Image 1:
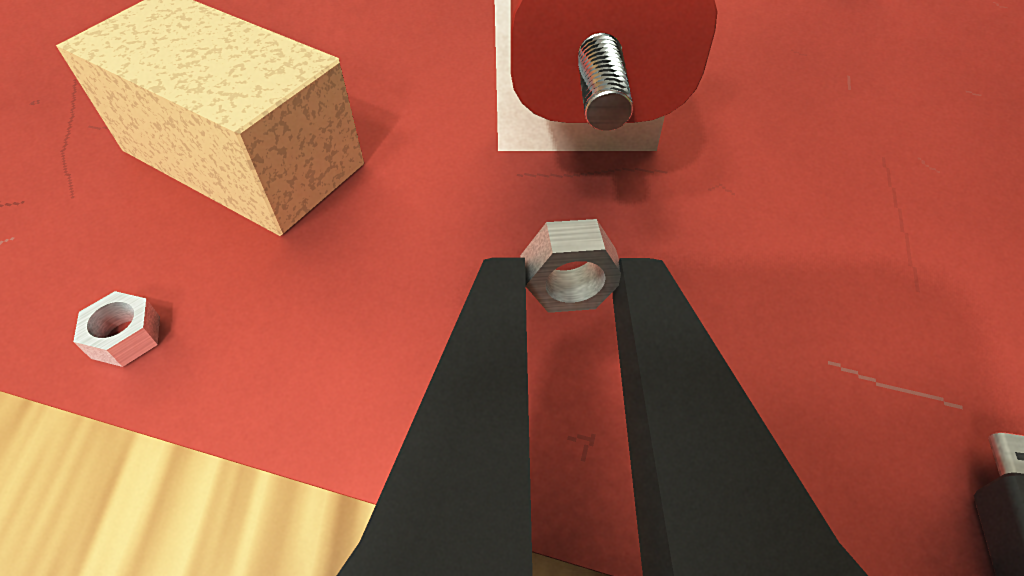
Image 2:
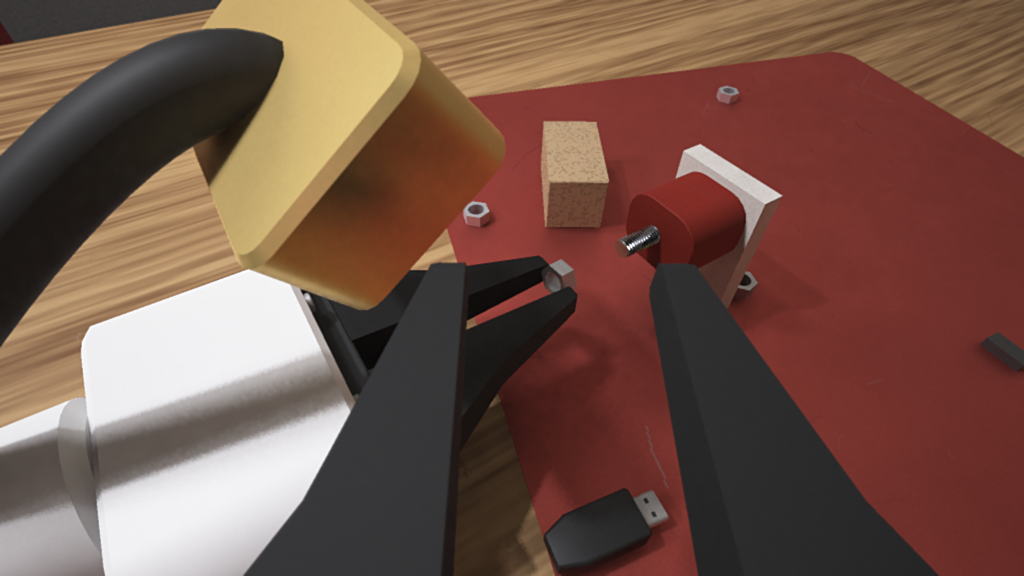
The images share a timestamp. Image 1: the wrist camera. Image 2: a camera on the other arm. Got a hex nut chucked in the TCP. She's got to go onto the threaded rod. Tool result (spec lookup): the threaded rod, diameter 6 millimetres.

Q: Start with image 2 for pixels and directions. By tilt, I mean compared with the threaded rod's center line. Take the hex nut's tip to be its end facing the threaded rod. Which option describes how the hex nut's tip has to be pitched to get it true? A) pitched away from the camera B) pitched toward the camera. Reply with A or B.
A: B

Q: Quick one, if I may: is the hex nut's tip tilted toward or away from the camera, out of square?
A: Away

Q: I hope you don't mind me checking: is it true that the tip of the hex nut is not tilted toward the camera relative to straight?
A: Yes

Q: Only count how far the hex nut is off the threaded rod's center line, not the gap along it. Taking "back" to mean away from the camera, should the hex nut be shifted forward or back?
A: forward

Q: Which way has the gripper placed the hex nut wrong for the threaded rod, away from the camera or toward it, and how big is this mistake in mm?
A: Away from the camera, 9.2 mm.
